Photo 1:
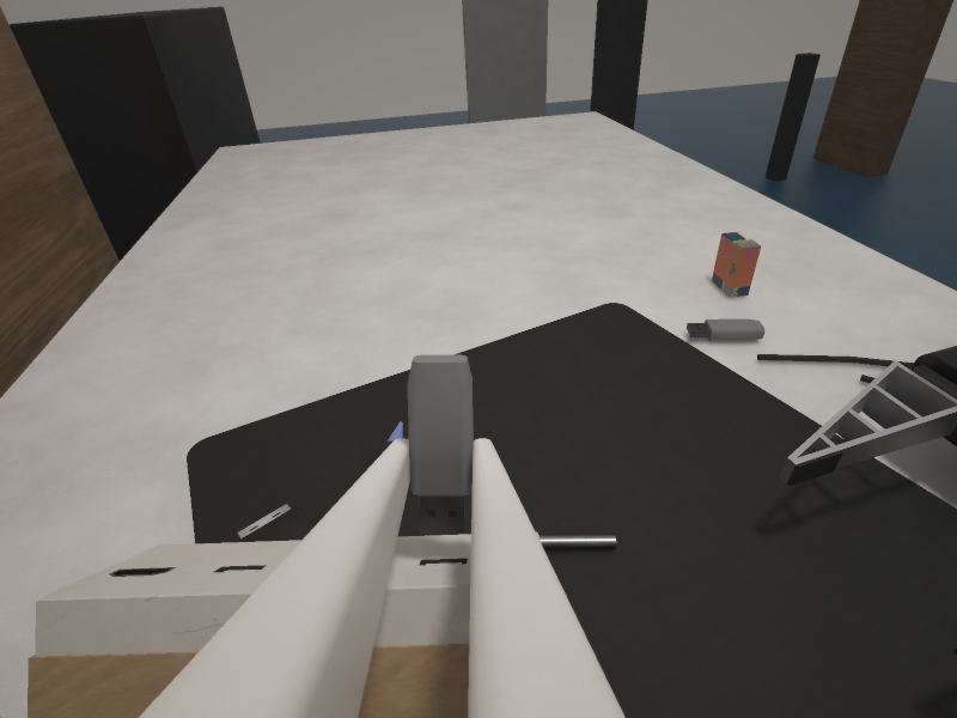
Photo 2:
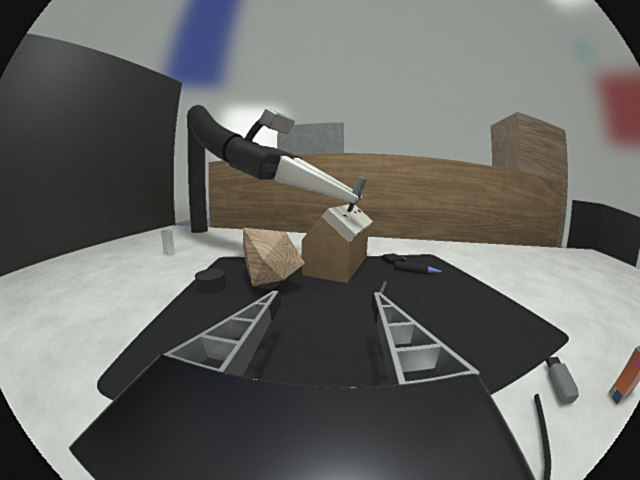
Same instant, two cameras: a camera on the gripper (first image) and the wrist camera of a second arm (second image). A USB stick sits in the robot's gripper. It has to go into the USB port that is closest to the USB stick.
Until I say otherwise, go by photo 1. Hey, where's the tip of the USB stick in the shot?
[442, 529]
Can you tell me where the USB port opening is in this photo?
[443, 561]
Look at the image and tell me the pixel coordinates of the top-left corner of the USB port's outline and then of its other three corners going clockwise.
[421, 559], [467, 558], [466, 564], [418, 565]
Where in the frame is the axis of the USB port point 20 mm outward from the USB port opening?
[440, 485]
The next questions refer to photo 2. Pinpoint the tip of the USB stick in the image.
[349, 211]
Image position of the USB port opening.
[345, 216]
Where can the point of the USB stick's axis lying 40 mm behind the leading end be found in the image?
[361, 182]
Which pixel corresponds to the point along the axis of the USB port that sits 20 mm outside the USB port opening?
[355, 204]
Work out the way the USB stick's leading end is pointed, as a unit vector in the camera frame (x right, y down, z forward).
[-0.34, 0.87, 0.36]
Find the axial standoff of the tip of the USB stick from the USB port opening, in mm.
8 mm
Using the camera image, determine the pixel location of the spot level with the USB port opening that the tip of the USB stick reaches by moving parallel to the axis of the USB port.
[345, 216]
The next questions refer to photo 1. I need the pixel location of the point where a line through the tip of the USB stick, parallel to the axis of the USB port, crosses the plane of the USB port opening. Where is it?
[443, 561]
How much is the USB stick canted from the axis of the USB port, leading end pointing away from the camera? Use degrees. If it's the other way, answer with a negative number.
18
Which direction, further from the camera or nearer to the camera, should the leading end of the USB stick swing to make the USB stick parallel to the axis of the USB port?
nearer
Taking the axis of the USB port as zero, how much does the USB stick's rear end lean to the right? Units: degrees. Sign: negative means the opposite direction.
1
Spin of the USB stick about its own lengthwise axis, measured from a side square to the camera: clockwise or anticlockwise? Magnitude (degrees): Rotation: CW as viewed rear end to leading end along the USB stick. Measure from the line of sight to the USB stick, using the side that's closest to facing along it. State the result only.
clockwise, 4 deg
